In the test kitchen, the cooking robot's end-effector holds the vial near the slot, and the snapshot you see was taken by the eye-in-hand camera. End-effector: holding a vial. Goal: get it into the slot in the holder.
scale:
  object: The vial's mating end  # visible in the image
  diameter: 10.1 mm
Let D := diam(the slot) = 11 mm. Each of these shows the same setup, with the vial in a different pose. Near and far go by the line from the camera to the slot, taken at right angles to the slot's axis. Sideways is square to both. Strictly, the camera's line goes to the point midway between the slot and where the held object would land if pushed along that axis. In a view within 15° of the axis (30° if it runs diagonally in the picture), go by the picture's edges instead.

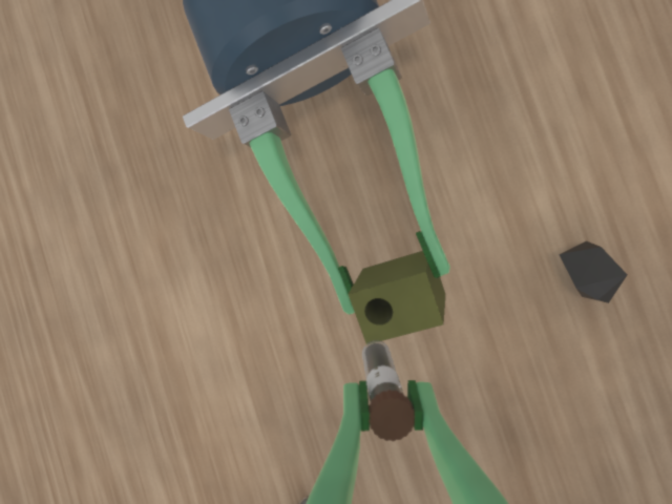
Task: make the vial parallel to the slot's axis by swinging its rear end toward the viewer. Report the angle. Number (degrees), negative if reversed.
-8

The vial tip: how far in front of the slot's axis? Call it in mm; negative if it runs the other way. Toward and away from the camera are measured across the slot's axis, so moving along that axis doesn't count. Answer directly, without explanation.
-7.2

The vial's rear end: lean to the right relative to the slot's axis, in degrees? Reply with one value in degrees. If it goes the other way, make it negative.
+11
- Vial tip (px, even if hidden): (375, 353)
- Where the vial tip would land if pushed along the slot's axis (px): (382, 331)
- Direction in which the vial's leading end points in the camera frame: [-0.03, -0.19, 0.98]
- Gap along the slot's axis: 20.4 mm

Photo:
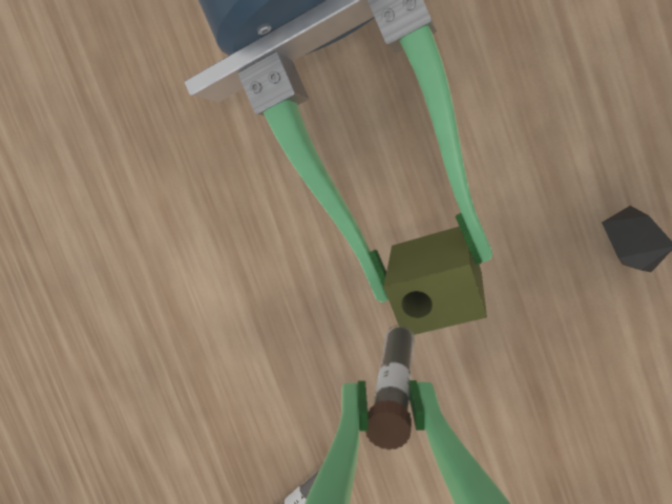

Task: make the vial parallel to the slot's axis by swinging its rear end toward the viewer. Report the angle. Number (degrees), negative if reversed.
-2

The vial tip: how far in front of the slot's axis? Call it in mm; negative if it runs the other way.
-8.6
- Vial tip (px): (400, 335)
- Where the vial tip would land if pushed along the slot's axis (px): (401, 323)
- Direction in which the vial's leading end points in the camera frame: [0.16, -0.38, 0.91]
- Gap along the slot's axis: 8.3 mm

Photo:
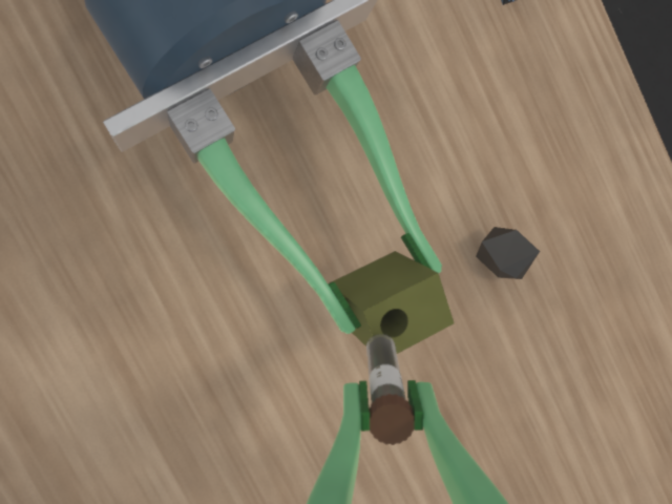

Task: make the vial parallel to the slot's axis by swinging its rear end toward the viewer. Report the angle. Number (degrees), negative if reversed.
-14

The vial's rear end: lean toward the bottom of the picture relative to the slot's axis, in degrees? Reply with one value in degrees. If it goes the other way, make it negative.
+15
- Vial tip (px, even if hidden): (380, 346)
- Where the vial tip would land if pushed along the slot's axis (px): (377, 343)
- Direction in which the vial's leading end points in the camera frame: [0.01, -0.27, 0.96]
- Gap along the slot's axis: 2.5 mm
